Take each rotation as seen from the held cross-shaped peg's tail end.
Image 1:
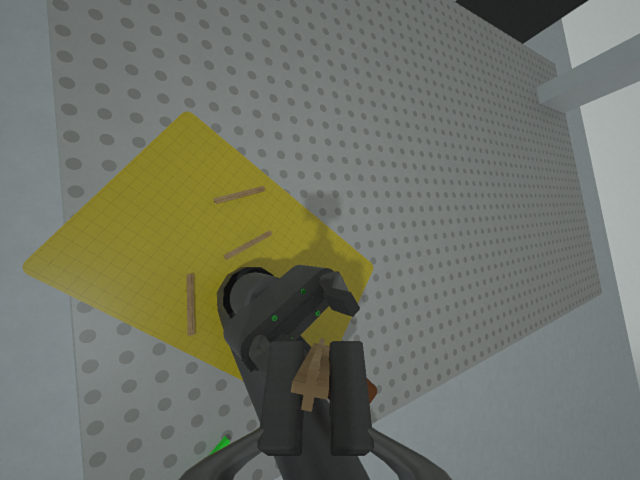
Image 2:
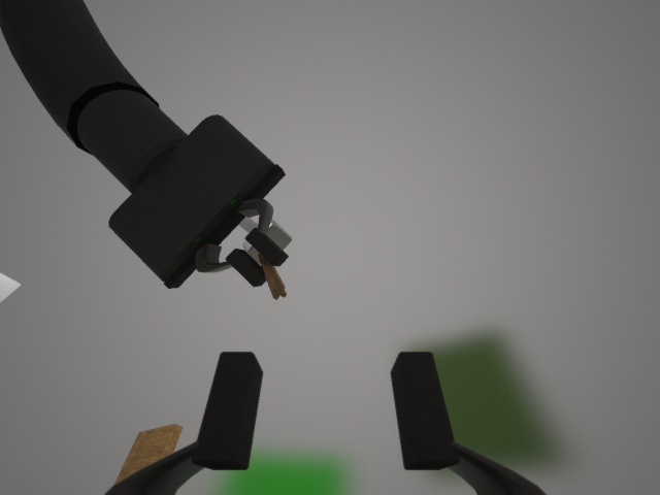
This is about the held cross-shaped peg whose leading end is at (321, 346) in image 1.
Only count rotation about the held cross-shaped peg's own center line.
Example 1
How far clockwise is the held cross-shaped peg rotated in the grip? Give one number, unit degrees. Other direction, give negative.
10.0
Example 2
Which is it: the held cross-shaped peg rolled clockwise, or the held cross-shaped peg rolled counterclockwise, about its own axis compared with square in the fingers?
clockwise
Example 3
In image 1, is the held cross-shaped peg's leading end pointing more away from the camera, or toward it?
away
